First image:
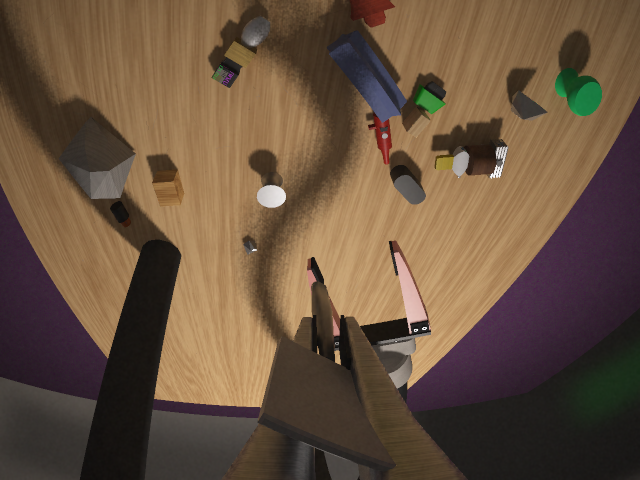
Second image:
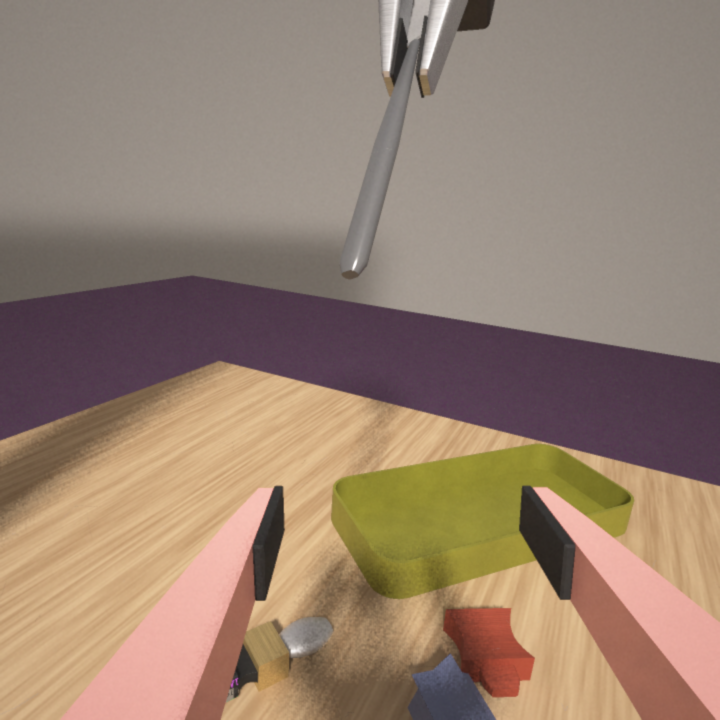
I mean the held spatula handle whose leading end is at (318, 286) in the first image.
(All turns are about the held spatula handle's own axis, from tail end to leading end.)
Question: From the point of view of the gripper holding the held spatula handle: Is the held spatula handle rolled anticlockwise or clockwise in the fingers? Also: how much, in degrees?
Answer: Clockwise, 29°

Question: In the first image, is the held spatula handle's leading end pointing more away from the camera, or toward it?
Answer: Away

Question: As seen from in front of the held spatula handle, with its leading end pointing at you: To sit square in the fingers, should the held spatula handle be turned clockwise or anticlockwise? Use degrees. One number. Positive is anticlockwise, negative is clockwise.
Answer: -29
